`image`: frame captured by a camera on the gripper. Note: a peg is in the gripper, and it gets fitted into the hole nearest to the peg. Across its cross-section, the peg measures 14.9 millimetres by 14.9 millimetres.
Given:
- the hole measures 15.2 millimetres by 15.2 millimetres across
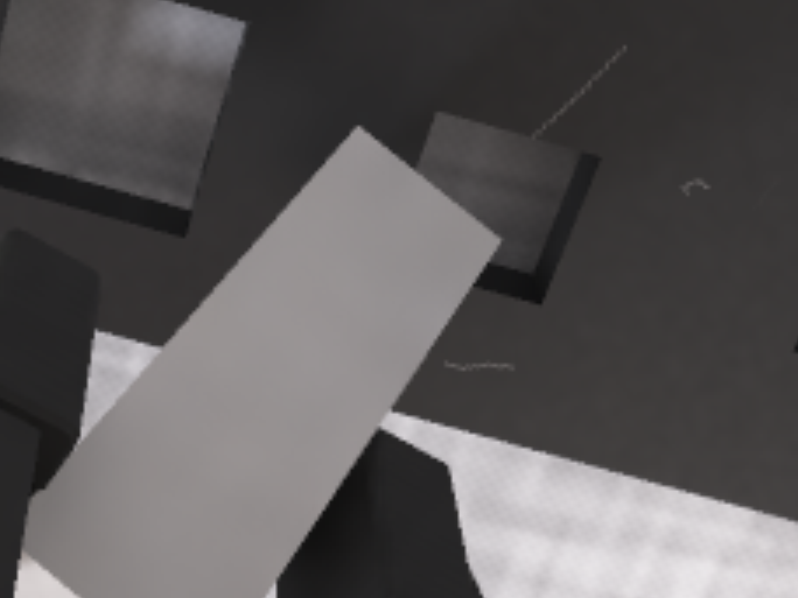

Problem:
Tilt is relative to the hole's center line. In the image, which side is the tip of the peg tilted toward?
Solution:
Right

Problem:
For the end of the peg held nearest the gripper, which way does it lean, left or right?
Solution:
left

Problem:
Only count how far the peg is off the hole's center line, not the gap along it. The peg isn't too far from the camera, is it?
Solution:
No, it isn't.

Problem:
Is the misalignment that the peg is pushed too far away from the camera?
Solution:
No

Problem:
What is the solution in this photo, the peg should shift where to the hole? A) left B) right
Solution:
B

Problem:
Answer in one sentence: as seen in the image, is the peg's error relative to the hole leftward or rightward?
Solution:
Its error is leftward.

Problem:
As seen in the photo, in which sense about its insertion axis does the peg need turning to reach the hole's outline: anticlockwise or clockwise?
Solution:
anticlockwise

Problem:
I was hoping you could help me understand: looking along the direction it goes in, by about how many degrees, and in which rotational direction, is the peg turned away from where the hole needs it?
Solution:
17° clockwise

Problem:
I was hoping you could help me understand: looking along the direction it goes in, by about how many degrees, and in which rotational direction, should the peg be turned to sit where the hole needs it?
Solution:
17° counterclockwise

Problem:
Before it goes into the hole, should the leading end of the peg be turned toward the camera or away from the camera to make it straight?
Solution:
away

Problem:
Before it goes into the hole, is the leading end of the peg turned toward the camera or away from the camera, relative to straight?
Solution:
toward
